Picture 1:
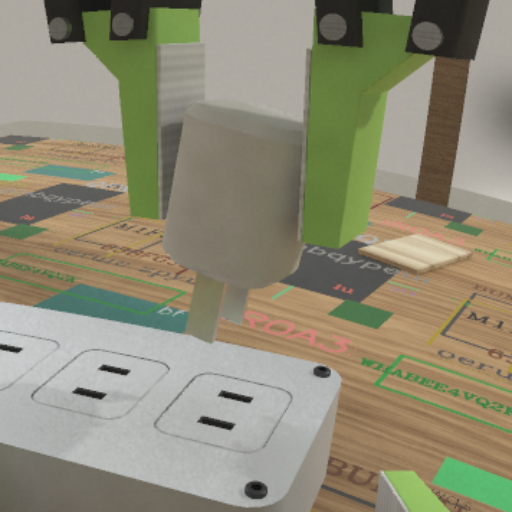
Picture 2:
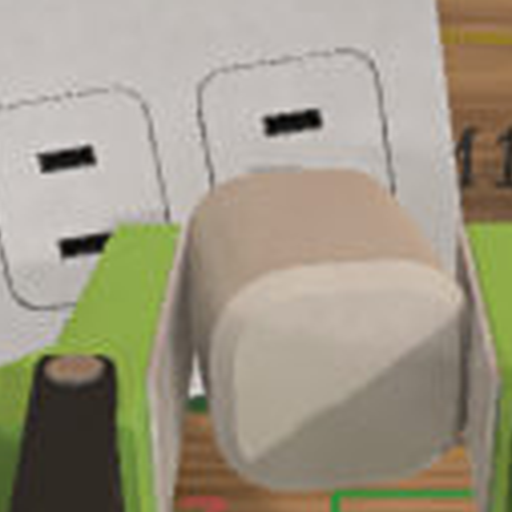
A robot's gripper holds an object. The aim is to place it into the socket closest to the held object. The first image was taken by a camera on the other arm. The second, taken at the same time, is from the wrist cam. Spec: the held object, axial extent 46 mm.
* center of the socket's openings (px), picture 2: [299, 166]
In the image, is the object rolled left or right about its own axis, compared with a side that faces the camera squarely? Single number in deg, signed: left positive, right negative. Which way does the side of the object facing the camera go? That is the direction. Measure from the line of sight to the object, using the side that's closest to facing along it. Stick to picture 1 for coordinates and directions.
24
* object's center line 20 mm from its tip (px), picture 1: [233, 241]
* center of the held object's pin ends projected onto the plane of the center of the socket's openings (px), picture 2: [270, 169]
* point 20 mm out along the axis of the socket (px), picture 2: [304, 221]
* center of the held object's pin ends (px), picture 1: [214, 328]
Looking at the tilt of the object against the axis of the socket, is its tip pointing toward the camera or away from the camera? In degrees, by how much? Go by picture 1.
3 degrees away
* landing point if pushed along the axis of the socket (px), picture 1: [210, 404]
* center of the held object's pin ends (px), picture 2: [272, 219]
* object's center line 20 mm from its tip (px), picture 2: [299, 281]
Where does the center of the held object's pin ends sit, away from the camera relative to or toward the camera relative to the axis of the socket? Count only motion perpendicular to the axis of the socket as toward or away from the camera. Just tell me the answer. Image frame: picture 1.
away
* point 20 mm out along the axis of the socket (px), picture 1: [232, 326]
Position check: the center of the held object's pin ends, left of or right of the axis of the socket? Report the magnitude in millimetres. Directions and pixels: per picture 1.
4 mm left
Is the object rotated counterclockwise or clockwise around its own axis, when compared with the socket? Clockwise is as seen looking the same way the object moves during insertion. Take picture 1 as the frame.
clockwise
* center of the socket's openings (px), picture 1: [226, 409]
